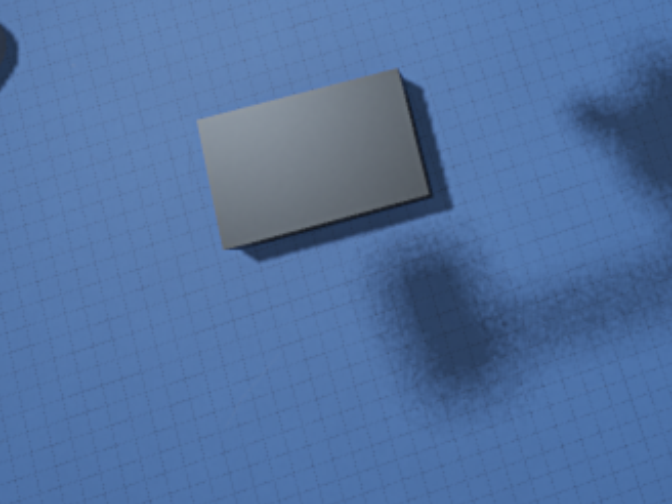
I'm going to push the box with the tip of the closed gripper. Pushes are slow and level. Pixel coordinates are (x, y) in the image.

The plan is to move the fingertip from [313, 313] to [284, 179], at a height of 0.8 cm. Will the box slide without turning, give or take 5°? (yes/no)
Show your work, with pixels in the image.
In the image, it goes mostly up.
The center of mass is at [317, 159].
The push's line passes left of the center of mass.
Pushing up, left of the center of mass, turns it clockwise.
Answer: no
